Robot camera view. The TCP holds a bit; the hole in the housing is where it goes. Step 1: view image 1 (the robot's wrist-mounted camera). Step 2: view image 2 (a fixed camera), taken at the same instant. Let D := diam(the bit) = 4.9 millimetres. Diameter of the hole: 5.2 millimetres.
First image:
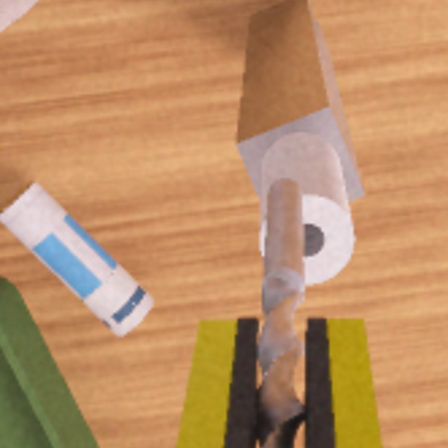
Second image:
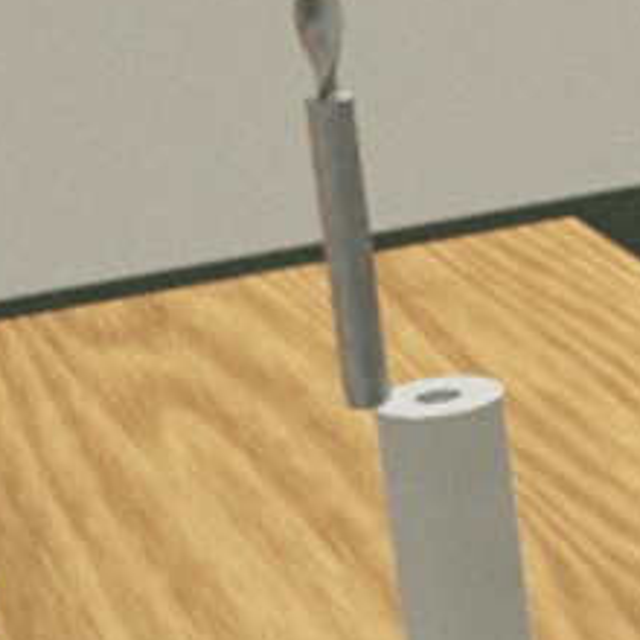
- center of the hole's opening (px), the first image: (307, 240)
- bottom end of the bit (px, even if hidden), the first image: (285, 193)
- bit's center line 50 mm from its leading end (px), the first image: (282, 362)
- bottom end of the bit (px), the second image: (368, 404)
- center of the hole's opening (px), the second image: (437, 396)
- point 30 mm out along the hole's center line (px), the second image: (402, 116)
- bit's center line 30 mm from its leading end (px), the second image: (331, 122)
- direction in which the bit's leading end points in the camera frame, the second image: [0.10, 0.96, 0.28]
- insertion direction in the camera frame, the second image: [0.10, 0.96, 0.26]
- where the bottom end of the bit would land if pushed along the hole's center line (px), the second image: (370, 416)
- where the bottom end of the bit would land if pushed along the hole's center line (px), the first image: (284, 190)

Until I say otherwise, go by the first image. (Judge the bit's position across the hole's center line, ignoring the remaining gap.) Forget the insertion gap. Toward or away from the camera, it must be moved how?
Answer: Away from the camera

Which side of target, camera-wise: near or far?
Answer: Near.

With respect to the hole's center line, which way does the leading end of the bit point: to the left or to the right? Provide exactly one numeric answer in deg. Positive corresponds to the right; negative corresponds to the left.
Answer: 1

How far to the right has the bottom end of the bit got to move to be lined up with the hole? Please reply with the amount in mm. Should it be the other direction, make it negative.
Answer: 2.7

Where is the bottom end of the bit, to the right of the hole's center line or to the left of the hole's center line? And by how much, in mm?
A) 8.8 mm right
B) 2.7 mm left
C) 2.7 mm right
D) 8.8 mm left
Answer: B
